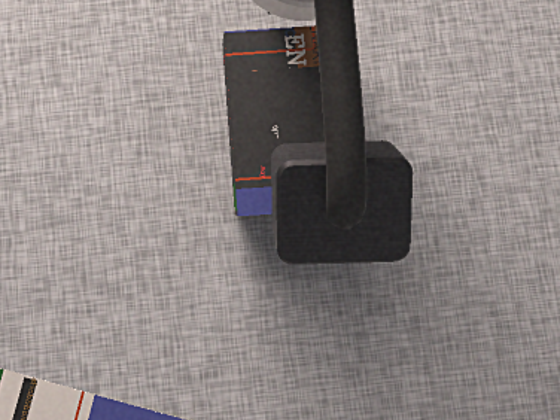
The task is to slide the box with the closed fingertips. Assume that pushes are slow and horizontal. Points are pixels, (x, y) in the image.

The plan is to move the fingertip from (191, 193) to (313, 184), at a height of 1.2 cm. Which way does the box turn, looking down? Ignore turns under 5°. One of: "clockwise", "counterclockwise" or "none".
counterclockwise
